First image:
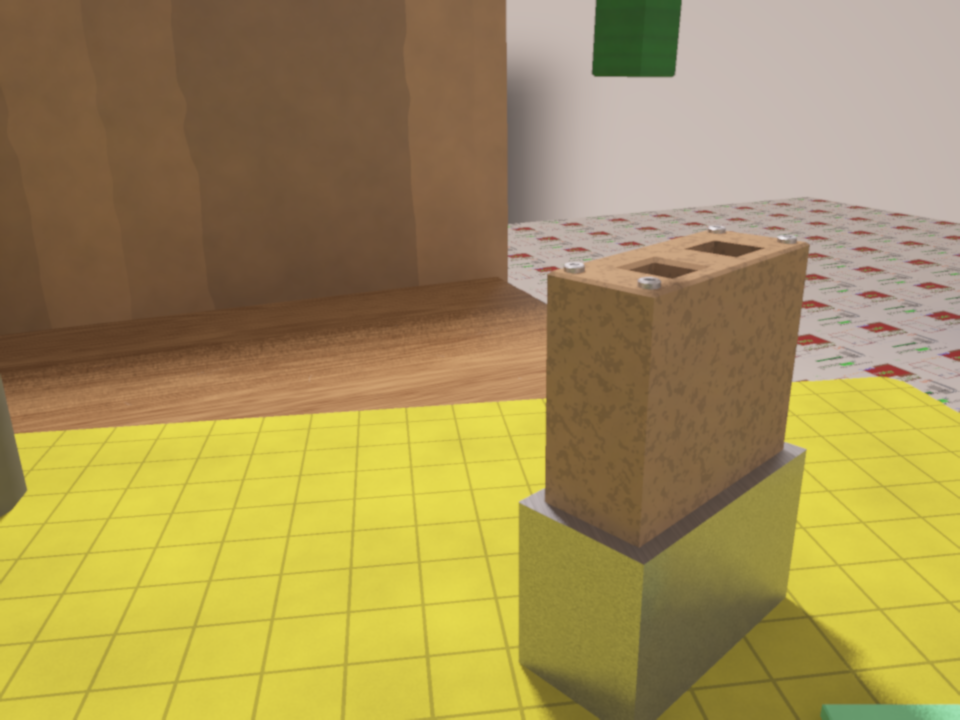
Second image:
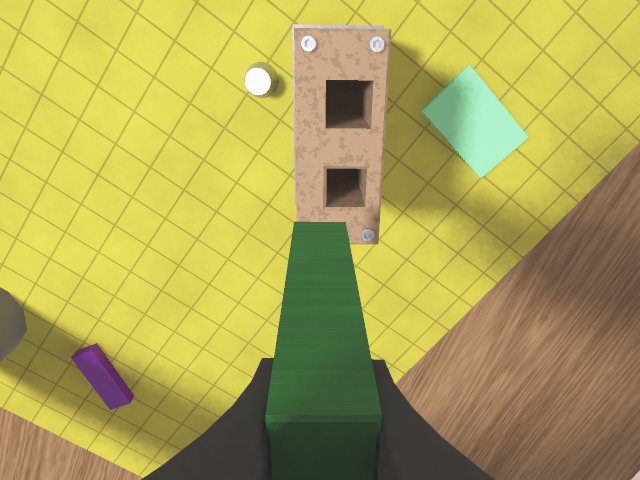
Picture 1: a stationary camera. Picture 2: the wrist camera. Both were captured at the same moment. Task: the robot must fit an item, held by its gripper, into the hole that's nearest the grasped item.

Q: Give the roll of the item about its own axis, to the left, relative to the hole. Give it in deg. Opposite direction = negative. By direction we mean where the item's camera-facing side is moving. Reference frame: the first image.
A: 0

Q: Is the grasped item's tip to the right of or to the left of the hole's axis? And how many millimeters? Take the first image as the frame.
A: Left, 11.1 mm

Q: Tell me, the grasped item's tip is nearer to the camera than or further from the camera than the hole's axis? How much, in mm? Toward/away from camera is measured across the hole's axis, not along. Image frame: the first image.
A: Further, 2.8 mm
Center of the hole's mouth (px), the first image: (662, 267)
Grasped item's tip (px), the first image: (633, 77)
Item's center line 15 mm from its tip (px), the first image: (637, 17)
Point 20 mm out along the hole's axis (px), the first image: (666, 198)
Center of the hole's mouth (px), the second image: (346, 189)
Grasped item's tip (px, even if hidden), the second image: (319, 245)
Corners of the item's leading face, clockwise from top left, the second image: (296, 222), (343, 223), (342, 266), (296, 266)
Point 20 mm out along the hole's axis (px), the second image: (348, 203)
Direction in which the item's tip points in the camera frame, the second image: [-0.01, -0.35, 0.94]
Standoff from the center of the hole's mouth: 52.5 mm
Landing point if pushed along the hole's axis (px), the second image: (321, 197)
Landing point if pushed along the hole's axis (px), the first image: (624, 263)

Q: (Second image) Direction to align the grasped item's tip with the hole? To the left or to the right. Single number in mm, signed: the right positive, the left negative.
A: 10.9

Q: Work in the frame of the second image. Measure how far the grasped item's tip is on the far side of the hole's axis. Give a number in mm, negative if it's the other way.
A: 3.2

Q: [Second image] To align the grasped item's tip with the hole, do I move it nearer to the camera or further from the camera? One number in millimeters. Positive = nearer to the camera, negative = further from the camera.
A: 3.2
